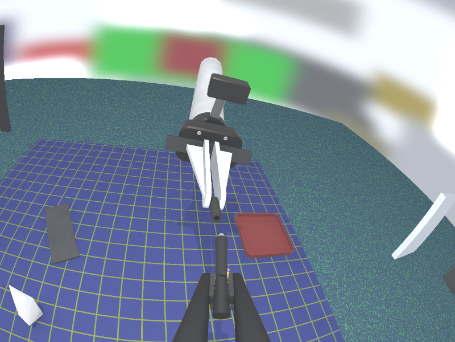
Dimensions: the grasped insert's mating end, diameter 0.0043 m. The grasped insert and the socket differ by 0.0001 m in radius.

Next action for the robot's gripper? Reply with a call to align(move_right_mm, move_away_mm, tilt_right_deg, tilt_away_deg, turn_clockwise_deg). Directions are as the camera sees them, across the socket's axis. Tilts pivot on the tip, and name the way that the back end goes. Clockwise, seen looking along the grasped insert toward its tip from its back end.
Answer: align(-1.0, 1.6, 8, 1, 0)
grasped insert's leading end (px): [221, 235]
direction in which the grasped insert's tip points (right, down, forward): [0.00, -0.47, 0.88]
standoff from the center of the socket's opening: 19.4 mm
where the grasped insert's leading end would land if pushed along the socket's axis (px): [217, 216]
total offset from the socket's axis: 1.9 mm
